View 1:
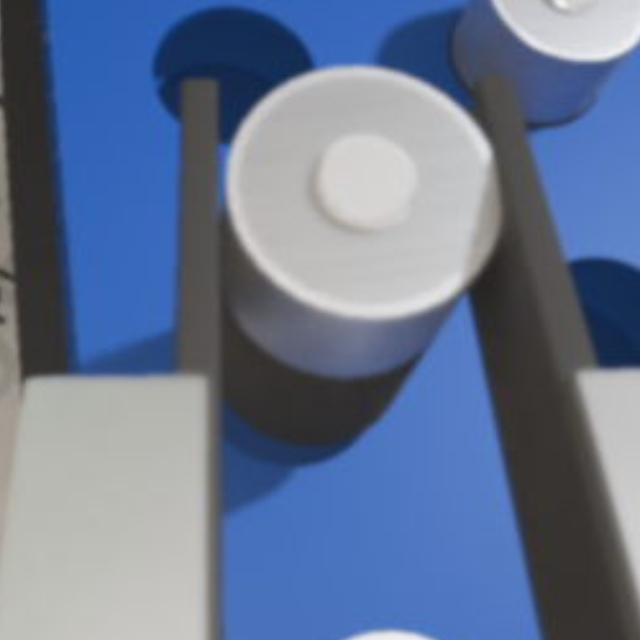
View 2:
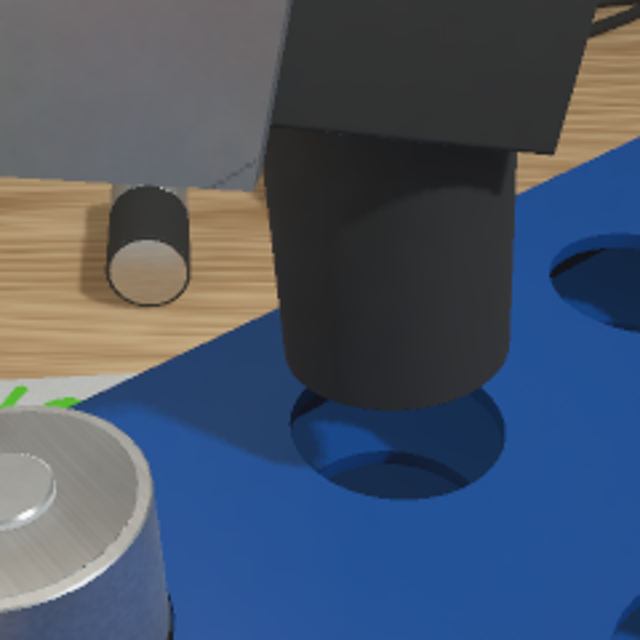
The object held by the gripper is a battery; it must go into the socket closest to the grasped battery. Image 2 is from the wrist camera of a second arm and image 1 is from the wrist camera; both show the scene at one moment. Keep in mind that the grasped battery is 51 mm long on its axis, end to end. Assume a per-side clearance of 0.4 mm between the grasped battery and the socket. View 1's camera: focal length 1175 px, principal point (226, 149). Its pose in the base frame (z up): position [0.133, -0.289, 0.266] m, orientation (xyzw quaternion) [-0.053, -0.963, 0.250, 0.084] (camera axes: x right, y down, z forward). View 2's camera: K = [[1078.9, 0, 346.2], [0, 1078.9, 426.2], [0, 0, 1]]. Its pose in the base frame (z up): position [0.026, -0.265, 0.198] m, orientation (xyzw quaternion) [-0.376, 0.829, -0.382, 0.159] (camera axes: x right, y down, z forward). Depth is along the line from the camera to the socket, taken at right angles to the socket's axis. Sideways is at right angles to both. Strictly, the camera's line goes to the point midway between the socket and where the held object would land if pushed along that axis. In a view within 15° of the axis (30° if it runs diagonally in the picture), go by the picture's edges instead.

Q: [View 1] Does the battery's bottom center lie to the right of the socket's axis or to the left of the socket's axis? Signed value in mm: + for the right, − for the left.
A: 0.7
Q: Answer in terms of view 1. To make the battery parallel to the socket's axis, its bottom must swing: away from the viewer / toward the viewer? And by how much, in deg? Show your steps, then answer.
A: If it were straight, the battery would be seen about 23° from end-on
It's seen about 19° from end-on
Its tail end leans 23 - 19 = 4° toward the viewer, so its bottom points away from the viewer
Answer: toward, 4 degrees
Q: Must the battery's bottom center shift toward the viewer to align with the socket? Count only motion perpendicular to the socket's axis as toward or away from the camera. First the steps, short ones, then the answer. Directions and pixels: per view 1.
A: View 1: bottom at (306, 348), socket at (287, 371)
View 2: bottom at (396, 344), socket at (397, 423)
Let g be the gap along the axis, d the offset away from view 1's camera, and s the offset to the right in view 1
s ≈ 0.7 mm
In view 1 it looks 3.9 mm out along the axis: 0.37 g + 0.93 d - 0.01 s = 3.9
In view 2 it looks 9.1 mm out along the axis: 0.76 g + 0.1 d - 0.65 s = 9.1
Solving: g = 12.7 mm, d = -0.8 mm
Answer: no
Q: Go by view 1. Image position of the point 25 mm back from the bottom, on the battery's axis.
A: (330, 280)
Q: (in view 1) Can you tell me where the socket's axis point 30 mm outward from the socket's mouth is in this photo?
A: (333, 288)
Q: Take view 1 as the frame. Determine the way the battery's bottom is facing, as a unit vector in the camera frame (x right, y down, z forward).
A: [-0.05, 0.45, 0.89]
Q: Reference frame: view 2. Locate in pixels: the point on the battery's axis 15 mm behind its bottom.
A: (391, 228)
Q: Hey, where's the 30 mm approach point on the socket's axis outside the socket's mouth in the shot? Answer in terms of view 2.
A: (413, 209)
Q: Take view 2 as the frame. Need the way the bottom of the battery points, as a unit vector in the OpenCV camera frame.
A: [0.06, 0.78, 0.62]
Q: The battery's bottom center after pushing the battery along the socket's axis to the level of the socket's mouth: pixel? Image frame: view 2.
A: (390, 427)
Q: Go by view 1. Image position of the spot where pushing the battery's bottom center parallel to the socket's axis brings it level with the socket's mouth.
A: (288, 379)
